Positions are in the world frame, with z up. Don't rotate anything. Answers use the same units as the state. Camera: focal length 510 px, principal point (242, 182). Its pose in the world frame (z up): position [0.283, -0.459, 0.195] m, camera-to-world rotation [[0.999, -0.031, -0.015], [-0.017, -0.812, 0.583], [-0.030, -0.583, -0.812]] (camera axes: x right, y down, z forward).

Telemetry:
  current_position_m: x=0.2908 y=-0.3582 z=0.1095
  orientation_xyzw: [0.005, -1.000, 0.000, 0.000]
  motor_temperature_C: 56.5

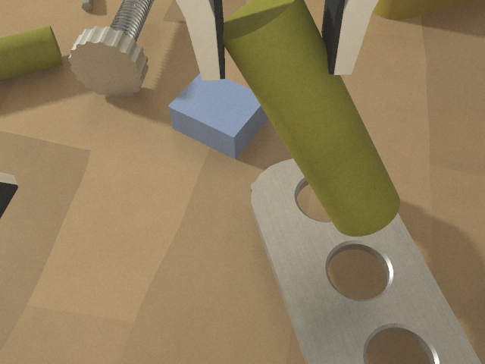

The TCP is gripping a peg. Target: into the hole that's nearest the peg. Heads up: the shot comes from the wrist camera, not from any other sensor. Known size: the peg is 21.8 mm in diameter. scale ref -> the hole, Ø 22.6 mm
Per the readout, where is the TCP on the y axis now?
-0.3582 m

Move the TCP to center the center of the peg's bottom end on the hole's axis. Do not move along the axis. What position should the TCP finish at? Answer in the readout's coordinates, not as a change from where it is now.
x=0.2940 y=-0.3611 z=0.1095

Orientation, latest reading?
[0.005, -1.000, 0.000, 0.000]

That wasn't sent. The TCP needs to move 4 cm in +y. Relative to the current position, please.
x=0.0000 y=0.0400 z=0.0000
